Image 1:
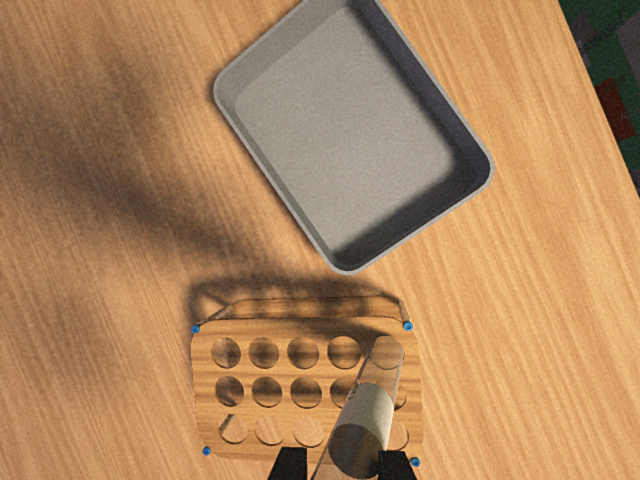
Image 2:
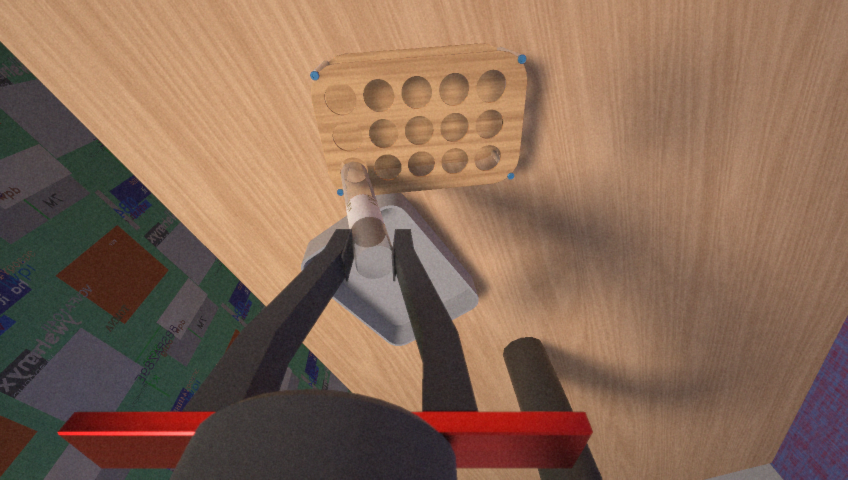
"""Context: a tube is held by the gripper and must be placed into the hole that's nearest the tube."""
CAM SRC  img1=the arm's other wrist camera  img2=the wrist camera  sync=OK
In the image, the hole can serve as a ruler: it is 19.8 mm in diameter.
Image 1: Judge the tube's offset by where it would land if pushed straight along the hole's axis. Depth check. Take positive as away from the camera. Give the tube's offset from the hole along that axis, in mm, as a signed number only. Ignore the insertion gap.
-2
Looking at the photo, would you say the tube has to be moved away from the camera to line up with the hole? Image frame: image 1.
Yes
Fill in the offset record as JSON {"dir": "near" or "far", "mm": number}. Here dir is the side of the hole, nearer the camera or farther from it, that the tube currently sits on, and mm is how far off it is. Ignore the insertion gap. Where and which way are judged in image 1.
{"dir": "near", "mm": 2}
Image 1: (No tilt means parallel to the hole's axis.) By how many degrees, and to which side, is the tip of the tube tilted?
10° to the right
